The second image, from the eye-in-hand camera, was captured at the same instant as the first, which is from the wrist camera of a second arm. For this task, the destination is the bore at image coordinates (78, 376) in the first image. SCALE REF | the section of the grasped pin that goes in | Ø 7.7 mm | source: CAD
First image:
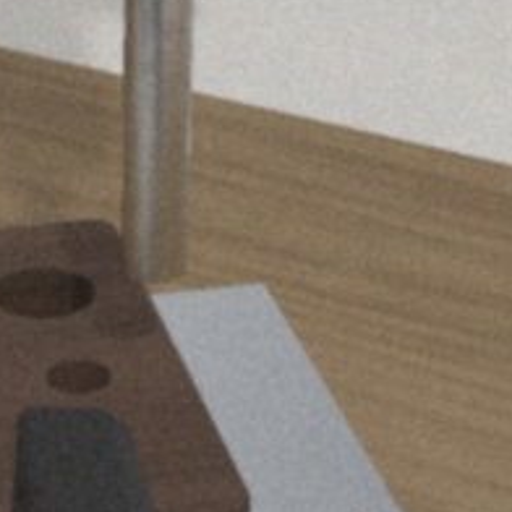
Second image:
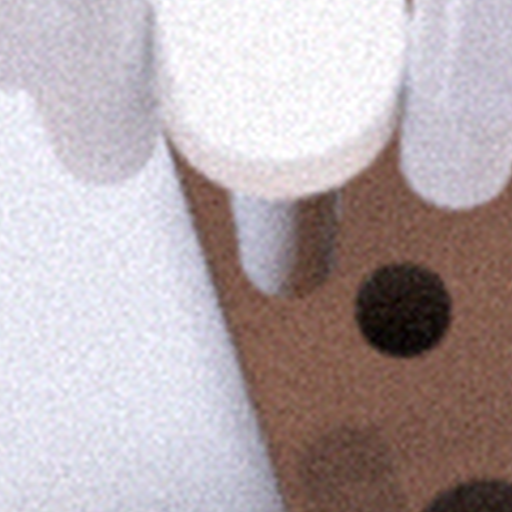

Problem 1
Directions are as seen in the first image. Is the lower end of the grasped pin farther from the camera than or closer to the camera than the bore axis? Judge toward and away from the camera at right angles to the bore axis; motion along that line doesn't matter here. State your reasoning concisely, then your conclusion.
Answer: Leading end at (154, 269), bore at (78, 376)
Gap along the axis ≈ 16.0 mm
Pushed straight in, it lands at (151, 386)
Its miss has a component of 9.4 px closer to the camera
Scale that way ≈ 4.22 px/mm
Offset = 9.4 / 4.22 = 2.2 mm
Answer: closer
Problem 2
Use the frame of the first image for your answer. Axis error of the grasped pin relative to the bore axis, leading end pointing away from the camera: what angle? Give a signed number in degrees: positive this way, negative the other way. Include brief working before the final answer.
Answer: If it were straight, the grasped pin would be seen about 62° from end-on
It's seen about 64° from end-on
Its back end leans 64 - 62 = 2° farther from the camera, so its leading end points closer to the camera
Answer: -2
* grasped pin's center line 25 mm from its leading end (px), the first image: (157, 61)
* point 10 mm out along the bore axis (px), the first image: (78, 304)
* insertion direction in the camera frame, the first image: [0.01, 0.79, 0.61]
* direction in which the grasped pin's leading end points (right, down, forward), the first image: [0.01, 0.82, 0.58]
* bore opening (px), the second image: (403, 310)
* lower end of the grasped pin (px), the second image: (289, 249)
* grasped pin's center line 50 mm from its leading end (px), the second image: (281, 98)
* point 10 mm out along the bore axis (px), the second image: (405, 284)
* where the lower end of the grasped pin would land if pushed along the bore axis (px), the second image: (292, 292)
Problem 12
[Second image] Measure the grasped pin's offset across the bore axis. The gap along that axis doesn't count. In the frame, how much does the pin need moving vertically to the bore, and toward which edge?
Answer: 1.6 mm, toward the bottom edge
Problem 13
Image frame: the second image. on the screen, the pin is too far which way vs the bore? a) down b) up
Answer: b
